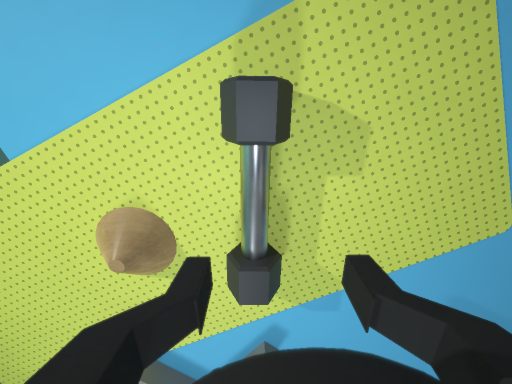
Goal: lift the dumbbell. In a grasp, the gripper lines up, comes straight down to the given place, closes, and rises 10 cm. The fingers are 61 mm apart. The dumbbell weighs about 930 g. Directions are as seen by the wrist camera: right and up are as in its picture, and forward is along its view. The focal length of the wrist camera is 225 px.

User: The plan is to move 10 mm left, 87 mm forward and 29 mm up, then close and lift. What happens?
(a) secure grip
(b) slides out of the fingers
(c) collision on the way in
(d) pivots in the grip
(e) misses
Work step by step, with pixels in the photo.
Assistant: Open fingertips: (219, 201) and (291, 200)
Their height above the table: 20 mm
Way in: clear.
The fingers overlap it by 15 mm from their tips.
Width at the pads: 23 mm
Once gripped, the pads press on it head-on.
Weight: about 930 g
Center of mass: (254, 202), 0 mm horizontally from the middle of where it's gripped
The pads can hold that.
Answer: a

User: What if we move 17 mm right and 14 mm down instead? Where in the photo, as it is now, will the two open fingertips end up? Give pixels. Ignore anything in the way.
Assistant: (248, 301) and (380, 299)

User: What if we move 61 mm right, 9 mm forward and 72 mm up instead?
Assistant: (335, 121) and (456, 120)

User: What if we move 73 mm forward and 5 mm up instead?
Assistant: (229, 231) and (307, 230)

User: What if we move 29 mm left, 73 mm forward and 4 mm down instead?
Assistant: (193, 243) and (270, 242)

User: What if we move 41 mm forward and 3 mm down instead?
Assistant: (224, 254) and (318, 252)

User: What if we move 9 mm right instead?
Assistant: (231, 271) and (363, 269)

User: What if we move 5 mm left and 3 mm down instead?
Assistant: (201, 278) and (333, 276)

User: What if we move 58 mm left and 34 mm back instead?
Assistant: (5, 309) and (200, 306)
